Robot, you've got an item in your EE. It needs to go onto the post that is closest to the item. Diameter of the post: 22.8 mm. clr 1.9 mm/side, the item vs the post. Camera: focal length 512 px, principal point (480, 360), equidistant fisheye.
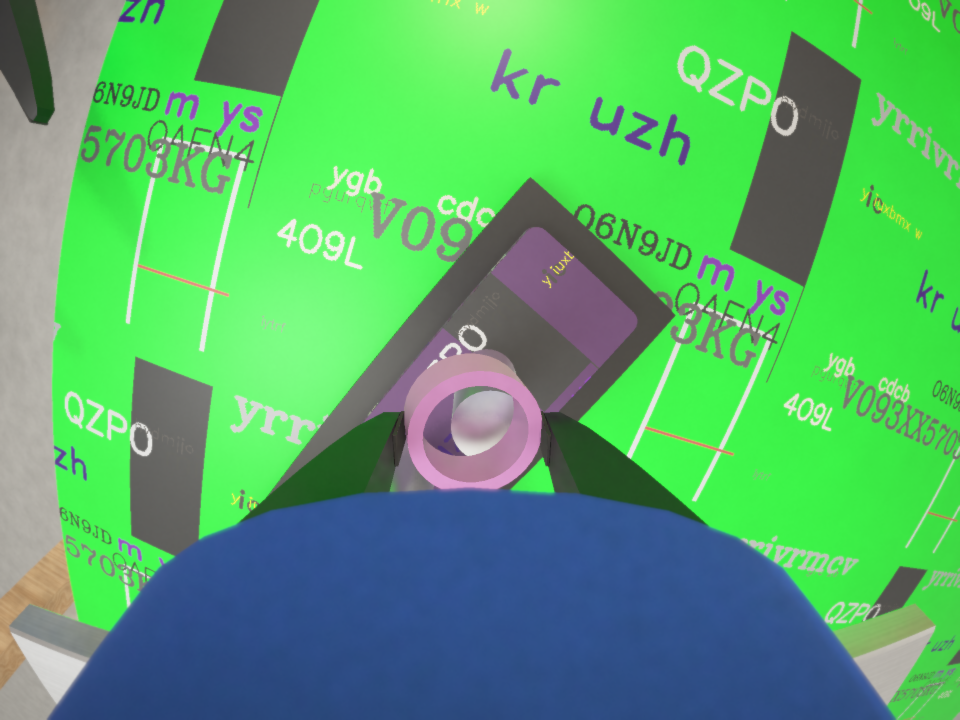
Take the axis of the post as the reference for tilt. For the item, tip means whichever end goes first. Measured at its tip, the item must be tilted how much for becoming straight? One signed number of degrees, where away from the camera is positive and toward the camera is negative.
+3°

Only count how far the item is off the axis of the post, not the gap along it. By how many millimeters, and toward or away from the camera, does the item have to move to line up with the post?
8.1 mm away from the camera.

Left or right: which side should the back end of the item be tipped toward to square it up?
Left

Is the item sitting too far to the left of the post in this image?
Yes
